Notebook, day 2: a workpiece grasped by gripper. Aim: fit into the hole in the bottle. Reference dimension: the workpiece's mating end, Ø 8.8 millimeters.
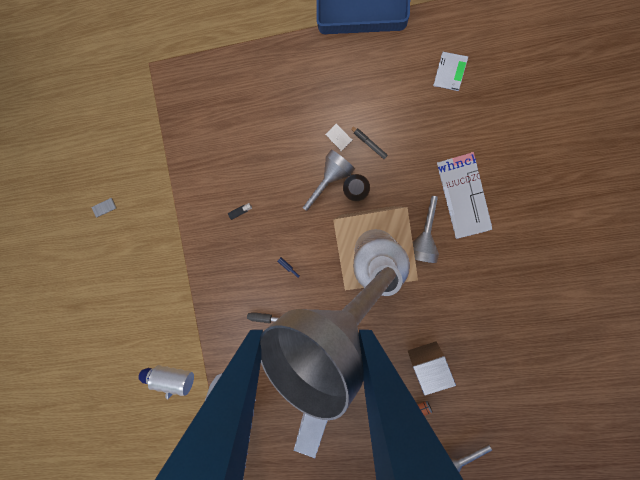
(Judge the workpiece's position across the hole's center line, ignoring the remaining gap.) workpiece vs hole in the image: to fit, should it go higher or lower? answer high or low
low

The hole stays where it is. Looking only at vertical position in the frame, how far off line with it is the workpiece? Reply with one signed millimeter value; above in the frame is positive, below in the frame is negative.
+6.5 mm

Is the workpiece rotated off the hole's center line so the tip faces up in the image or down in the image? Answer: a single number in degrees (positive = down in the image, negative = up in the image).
-16.2

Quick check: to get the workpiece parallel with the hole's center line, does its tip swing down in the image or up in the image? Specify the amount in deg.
down, 16.2 deg

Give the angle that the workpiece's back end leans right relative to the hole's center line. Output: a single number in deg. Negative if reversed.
-27.0

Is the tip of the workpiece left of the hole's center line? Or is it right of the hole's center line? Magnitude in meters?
right, 0.0002 m
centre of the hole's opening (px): [386, 280]
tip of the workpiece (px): [389, 273]
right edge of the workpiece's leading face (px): [395, 275]
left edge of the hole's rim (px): [374, 280]
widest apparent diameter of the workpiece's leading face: 14 px
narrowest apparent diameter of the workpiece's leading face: 11 px
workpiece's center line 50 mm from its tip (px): [337, 331]
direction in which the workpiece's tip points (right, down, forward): [0.55, -0.36, 0.75]

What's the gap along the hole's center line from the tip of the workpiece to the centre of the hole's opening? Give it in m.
Unclear from nearly end-on: probably 0.0060 to 0.0250 m. A side view would help.
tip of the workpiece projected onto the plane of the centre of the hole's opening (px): [387, 268]
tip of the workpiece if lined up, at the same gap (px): [388, 286]
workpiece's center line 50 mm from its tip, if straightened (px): [402, 304]
